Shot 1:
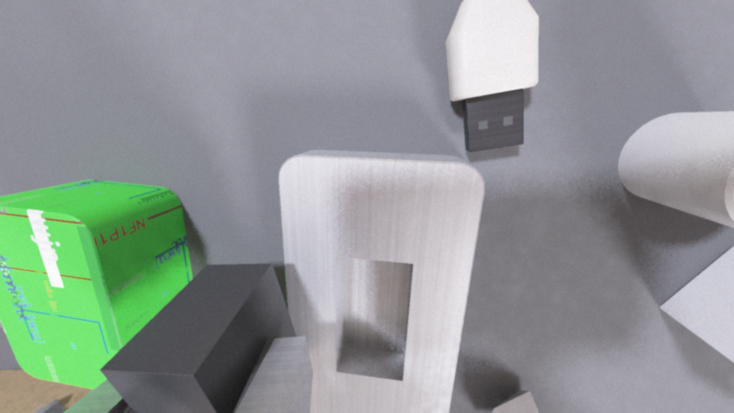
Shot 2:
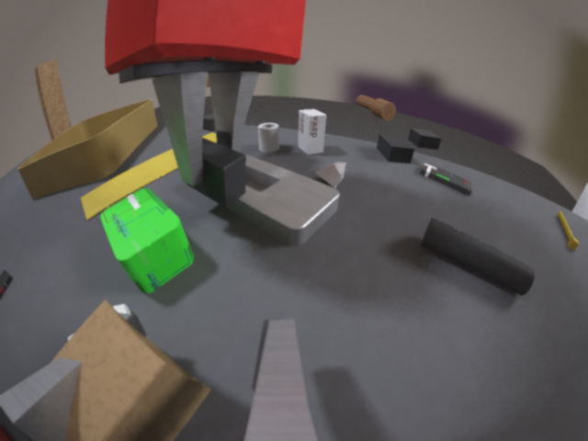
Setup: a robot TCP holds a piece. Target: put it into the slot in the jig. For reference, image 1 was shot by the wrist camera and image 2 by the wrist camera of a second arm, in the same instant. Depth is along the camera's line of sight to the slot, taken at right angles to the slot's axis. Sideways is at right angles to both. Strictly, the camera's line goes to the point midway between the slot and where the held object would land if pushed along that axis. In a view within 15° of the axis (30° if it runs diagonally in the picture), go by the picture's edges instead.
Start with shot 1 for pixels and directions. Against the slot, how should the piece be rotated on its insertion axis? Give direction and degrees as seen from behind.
Clockwise 8°

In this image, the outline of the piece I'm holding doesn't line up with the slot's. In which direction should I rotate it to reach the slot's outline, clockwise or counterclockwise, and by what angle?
Clockwise, 8°.

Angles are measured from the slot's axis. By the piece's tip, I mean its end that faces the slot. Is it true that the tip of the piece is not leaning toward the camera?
No

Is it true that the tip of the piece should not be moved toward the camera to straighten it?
Yes

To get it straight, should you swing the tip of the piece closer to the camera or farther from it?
farther

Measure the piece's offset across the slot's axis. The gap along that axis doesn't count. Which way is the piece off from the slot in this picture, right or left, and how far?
Left, 28 mm

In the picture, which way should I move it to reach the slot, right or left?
right
